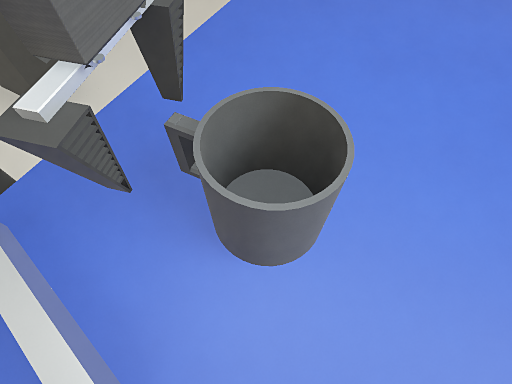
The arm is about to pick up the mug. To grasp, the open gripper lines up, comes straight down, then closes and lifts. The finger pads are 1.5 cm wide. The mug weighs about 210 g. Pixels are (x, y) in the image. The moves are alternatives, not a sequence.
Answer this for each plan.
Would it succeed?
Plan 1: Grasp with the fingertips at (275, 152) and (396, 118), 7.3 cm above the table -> Yes
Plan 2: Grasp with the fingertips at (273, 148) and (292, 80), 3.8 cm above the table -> Yes
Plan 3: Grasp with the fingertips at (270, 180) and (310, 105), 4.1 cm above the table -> Yes
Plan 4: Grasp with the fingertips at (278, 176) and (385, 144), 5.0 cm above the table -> Yes
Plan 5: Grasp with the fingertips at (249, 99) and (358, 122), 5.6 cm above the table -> No
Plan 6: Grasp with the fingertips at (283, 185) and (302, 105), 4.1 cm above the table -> Yes
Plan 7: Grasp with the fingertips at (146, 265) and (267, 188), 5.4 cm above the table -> Yes
